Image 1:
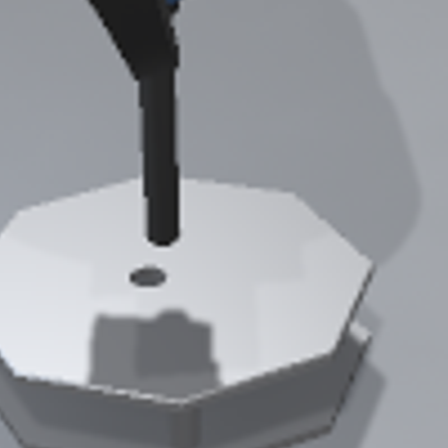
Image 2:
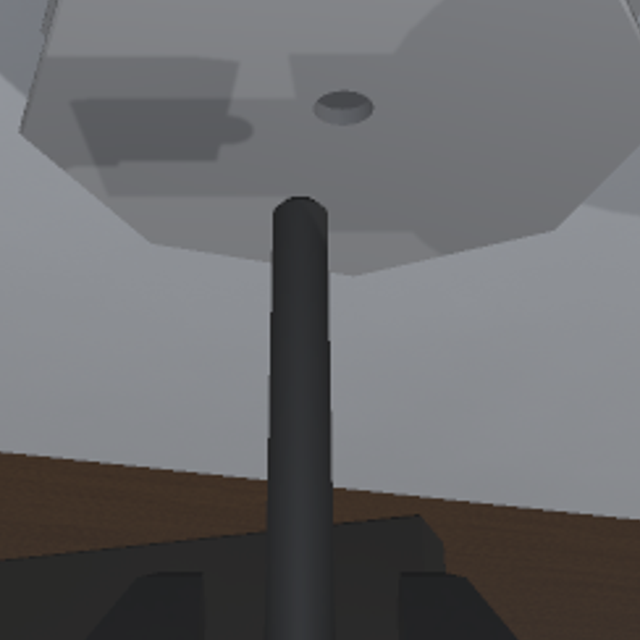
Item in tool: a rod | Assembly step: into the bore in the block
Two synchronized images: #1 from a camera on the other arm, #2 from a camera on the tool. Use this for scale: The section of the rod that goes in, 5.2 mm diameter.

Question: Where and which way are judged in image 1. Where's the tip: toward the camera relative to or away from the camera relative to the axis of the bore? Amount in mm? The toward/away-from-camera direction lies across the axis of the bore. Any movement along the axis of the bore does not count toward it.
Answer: Toward, 4.5 mm
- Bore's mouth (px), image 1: [148, 277]
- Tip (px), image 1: [163, 240]
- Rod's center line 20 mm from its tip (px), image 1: [158, 117]
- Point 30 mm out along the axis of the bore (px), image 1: [139, 98]
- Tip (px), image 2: [300, 205]
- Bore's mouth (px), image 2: [343, 108]
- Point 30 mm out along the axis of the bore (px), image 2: [353, 427]
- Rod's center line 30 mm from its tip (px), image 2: [299, 568]
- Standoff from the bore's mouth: 9.0 mm
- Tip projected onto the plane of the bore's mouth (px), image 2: [300, 124]
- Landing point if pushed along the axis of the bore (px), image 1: [165, 291]

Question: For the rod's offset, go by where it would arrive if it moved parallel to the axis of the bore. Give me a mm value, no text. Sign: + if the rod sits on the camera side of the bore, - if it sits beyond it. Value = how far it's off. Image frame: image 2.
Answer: -2.8
